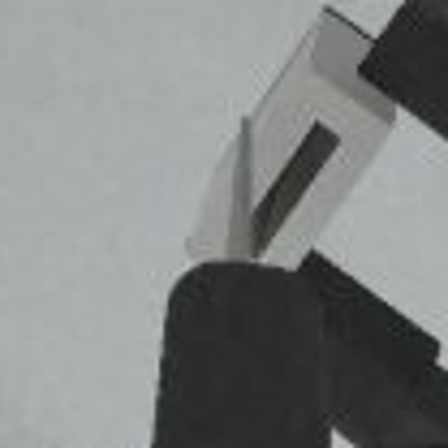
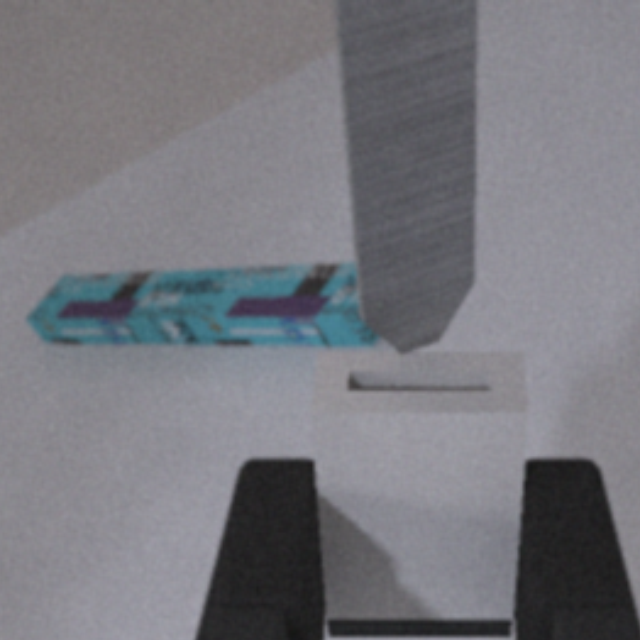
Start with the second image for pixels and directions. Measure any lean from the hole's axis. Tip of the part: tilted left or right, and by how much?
Right by 2°
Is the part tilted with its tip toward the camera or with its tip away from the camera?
It's tilted 7° with its tip away from the camera.
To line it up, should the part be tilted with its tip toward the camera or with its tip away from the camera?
Tilt it 7° with its tip toward the camera.
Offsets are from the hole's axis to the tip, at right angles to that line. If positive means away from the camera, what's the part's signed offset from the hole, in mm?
+7 mm
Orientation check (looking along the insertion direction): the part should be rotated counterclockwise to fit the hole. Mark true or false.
False
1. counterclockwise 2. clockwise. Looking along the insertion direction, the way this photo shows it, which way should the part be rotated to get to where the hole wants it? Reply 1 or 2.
2
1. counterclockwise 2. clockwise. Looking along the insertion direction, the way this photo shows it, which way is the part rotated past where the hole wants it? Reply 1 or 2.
1
